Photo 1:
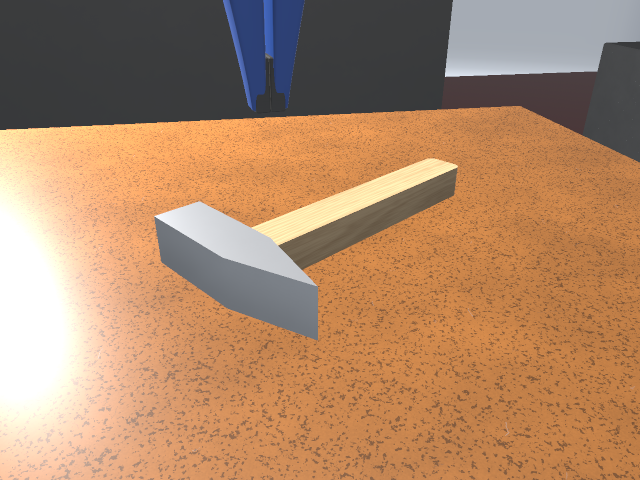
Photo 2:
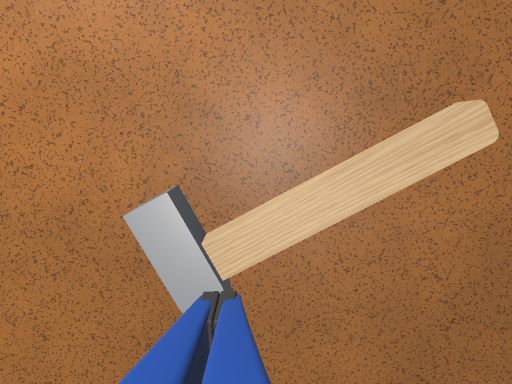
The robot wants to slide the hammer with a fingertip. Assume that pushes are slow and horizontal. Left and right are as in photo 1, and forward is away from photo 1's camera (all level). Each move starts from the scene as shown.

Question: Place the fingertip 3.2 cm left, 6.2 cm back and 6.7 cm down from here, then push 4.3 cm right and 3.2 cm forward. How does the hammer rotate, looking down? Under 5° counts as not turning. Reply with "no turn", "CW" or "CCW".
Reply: CCW

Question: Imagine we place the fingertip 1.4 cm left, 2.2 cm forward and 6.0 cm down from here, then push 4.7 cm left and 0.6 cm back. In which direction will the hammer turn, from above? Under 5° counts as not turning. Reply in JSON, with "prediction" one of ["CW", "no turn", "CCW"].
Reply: {"prediction": "CCW"}

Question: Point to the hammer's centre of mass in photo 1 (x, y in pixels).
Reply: (242, 254)

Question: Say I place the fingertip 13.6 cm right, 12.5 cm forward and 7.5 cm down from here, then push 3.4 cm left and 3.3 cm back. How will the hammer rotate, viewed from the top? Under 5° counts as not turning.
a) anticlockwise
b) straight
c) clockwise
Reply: b

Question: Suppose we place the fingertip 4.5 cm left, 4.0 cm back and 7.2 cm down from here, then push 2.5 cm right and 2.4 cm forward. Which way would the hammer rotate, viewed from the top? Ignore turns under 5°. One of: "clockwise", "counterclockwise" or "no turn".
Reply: no turn

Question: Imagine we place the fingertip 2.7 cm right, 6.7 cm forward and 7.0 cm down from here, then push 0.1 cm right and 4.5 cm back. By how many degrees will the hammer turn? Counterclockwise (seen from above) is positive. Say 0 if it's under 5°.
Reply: -21

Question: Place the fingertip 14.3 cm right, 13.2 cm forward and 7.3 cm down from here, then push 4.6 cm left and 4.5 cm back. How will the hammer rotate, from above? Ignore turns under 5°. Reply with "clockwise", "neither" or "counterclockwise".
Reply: neither

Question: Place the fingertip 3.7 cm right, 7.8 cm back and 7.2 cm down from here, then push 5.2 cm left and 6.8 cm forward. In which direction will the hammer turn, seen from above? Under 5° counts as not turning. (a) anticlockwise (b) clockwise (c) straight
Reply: c
